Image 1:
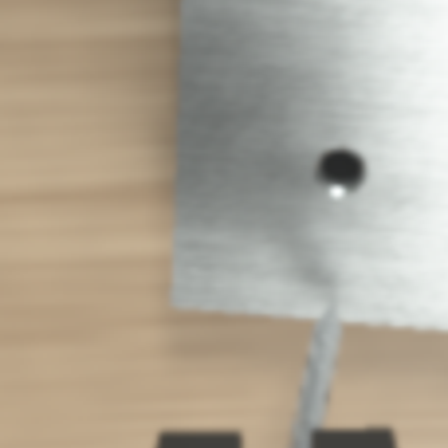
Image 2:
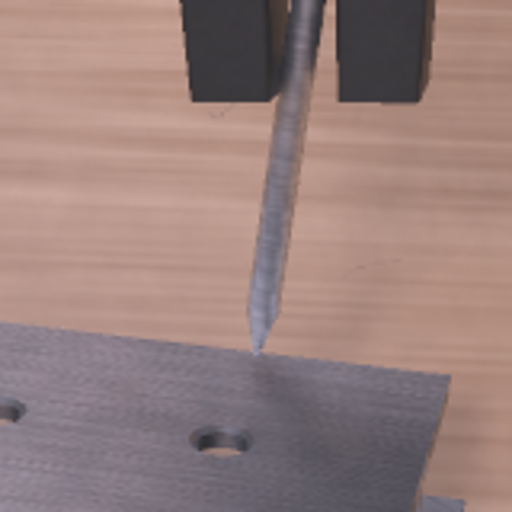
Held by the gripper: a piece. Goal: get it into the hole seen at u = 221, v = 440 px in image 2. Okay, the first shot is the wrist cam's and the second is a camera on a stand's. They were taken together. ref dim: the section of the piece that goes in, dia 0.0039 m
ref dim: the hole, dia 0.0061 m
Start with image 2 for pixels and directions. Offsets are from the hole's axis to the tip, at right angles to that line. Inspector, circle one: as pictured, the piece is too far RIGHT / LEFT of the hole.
Right

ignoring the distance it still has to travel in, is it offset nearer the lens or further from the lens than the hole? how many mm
further from the lens, 19.9 mm

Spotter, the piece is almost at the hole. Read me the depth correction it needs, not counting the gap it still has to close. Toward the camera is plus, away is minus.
+19.9 mm

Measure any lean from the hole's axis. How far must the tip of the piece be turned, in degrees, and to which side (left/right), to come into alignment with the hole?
5.8 degrees, right
